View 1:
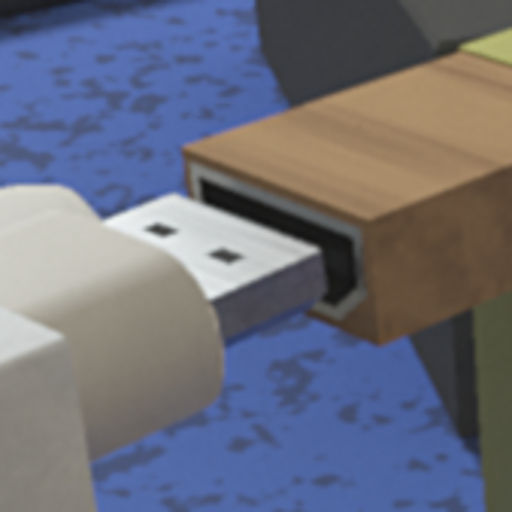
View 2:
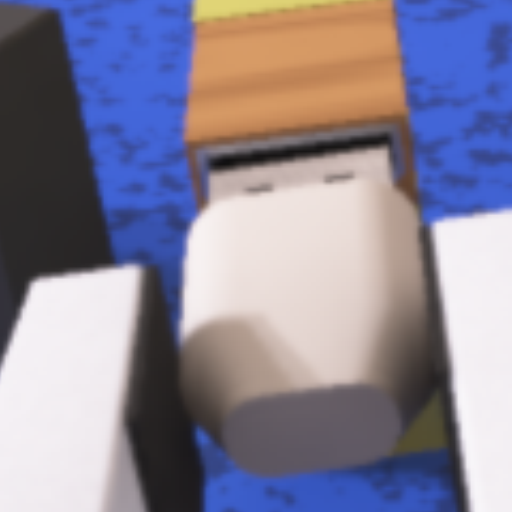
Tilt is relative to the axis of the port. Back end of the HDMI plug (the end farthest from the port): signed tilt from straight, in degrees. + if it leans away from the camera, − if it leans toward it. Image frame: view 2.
2°
